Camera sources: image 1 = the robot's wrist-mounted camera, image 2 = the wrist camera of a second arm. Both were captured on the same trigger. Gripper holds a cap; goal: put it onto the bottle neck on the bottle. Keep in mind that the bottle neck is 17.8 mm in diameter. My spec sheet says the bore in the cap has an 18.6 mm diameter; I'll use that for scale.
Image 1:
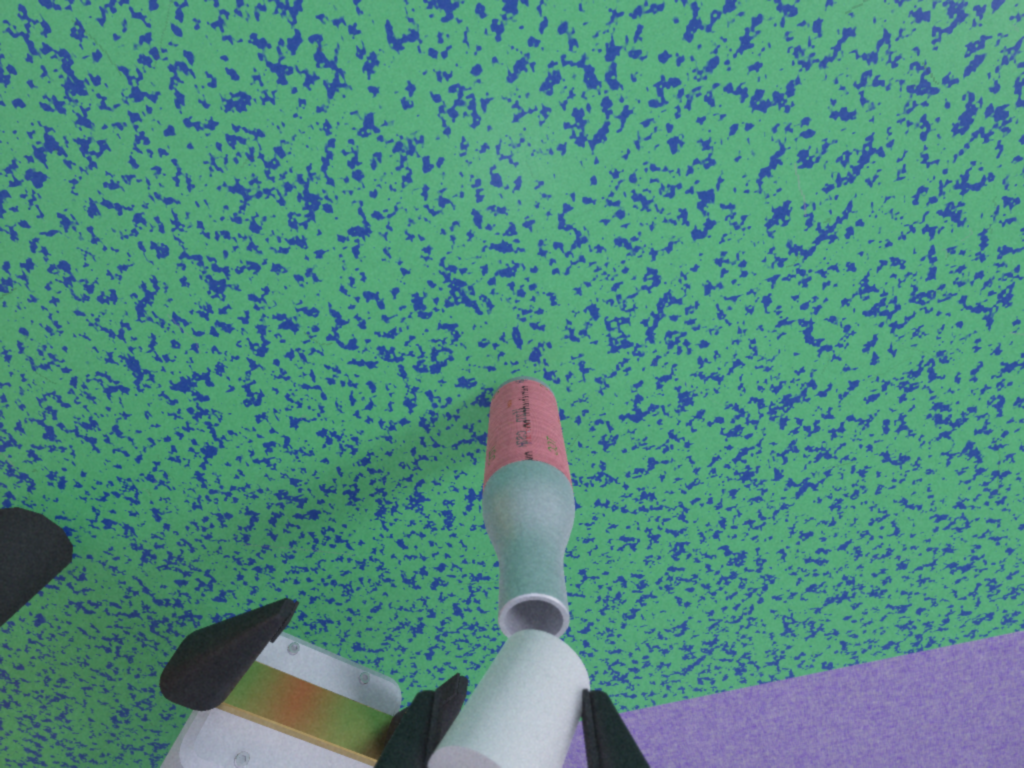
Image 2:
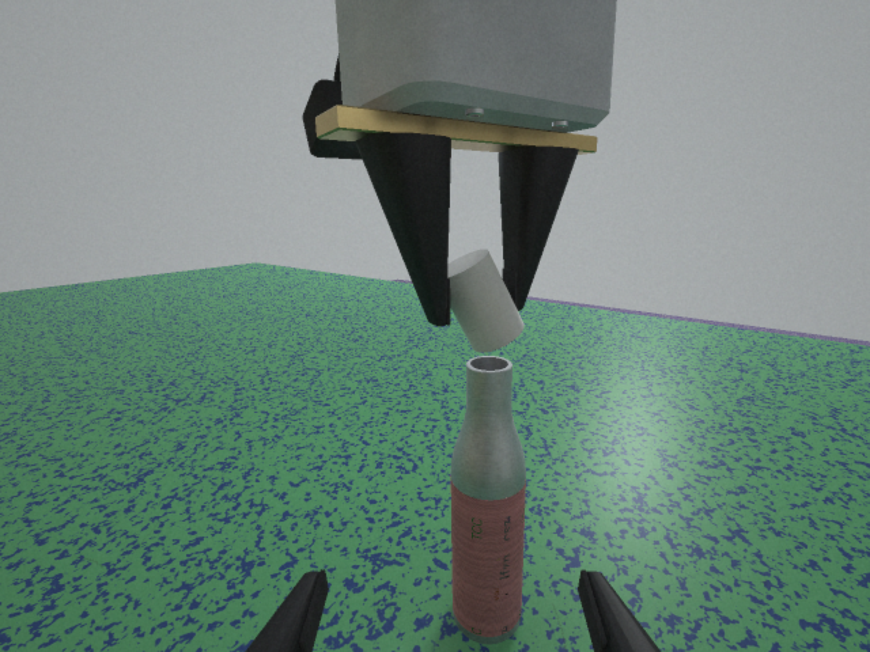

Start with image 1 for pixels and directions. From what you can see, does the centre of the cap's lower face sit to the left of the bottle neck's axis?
No

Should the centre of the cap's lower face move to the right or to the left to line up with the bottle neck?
Left

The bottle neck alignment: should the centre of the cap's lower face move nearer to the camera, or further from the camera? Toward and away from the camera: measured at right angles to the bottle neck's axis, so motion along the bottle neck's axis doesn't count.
Nearer

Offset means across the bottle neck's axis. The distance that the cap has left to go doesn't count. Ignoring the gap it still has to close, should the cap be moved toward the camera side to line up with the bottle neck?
Yes

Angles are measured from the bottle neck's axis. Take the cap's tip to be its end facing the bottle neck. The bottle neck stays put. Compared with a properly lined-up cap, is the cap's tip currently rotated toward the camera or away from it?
The tip is rotated 12° away from the camera.

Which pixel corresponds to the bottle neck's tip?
(533, 621)

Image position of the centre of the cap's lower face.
(544, 671)

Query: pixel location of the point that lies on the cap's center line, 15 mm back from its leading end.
(517, 724)

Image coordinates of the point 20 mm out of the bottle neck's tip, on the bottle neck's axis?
(537, 701)

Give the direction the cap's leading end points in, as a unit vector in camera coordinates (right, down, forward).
[0.42, -0.21, 0.88]

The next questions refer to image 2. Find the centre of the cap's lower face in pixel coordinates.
(498, 336)

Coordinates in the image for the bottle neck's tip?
(489, 363)

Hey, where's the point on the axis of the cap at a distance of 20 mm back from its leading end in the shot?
(474, 290)

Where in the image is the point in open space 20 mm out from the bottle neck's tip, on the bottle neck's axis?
(489, 313)

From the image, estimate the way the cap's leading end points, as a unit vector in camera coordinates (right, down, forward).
[0.45, 0.84, 0.31]

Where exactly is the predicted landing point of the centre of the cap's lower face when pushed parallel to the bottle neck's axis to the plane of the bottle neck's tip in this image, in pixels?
(497, 364)

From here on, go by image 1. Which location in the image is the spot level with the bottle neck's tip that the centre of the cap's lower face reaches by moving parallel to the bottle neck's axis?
(541, 628)
